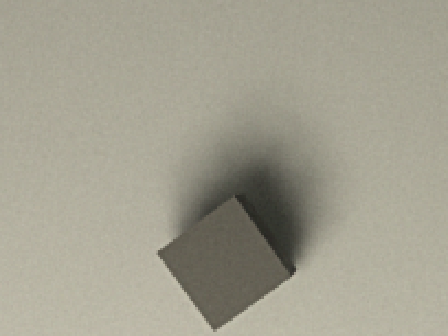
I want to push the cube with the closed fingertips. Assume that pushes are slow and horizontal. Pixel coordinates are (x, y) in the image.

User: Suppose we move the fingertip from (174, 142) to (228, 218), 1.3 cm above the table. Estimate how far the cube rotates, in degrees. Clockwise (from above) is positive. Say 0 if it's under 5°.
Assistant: 25
